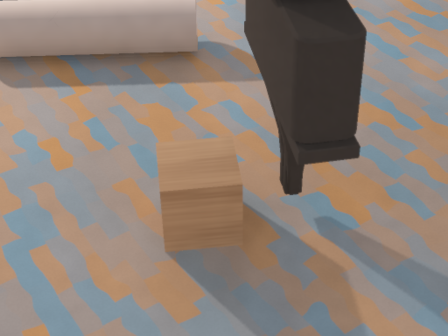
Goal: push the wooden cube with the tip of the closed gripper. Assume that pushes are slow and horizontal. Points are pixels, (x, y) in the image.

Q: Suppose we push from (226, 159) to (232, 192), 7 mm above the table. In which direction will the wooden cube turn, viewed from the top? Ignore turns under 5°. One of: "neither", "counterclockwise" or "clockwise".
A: clockwise
